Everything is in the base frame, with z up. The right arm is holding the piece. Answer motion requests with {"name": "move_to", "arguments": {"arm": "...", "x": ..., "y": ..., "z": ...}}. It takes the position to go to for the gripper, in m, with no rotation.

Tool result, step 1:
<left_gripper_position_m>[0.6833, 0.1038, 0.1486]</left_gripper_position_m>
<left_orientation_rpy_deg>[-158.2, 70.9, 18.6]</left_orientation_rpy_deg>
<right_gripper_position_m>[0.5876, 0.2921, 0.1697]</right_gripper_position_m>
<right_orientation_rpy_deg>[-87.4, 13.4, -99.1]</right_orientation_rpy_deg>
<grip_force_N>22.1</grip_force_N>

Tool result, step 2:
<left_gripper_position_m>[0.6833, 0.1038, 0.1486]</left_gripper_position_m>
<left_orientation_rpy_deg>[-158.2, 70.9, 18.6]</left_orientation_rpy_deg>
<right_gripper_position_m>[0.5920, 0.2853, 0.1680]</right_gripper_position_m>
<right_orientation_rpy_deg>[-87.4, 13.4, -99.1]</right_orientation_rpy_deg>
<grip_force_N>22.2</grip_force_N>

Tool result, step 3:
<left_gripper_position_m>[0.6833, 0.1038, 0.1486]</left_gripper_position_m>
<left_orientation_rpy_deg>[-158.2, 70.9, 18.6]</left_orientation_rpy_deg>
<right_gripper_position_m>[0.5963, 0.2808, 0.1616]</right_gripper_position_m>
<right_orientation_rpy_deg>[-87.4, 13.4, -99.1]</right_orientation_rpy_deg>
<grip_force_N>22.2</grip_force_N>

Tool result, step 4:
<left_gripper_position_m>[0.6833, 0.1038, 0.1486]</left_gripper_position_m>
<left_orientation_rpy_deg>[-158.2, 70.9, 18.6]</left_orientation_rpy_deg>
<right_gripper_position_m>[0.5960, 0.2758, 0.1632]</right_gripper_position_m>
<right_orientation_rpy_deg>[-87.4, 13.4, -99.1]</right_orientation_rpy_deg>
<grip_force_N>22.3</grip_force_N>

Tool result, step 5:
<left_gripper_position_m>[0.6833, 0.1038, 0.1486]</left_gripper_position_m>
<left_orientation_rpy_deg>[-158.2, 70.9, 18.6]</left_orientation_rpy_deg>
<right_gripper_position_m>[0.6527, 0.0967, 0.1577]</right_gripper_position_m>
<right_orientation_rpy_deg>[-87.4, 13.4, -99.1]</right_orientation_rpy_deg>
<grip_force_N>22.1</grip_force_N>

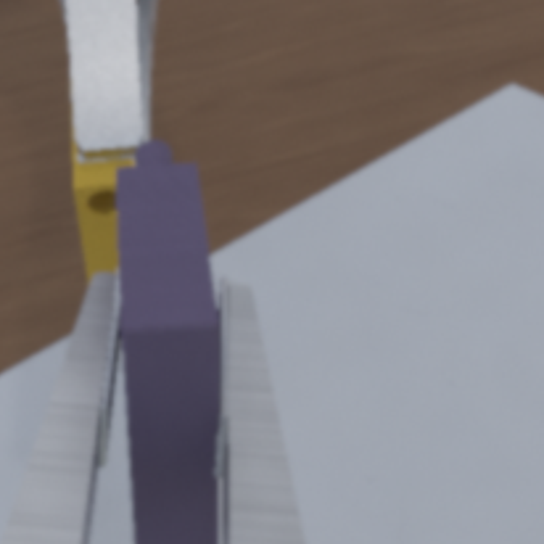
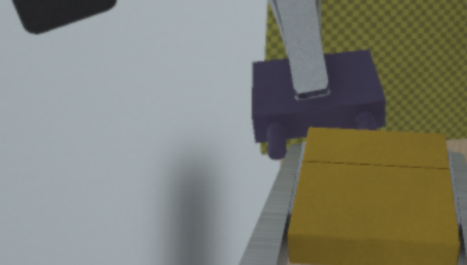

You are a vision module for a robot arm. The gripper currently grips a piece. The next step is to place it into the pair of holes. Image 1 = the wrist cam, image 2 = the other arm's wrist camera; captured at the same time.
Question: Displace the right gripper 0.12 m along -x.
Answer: {"name": "move_to", "arguments": {"arm": "right", "x": 0.5327, "y": 0.0967, "z": 0.1577}}
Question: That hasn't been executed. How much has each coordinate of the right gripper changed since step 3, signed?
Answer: [0.0564, -0.1841, -0.0039]
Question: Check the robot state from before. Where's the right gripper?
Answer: [0.6527, 0.0967, 0.1577]
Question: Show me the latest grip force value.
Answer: 22.1 N
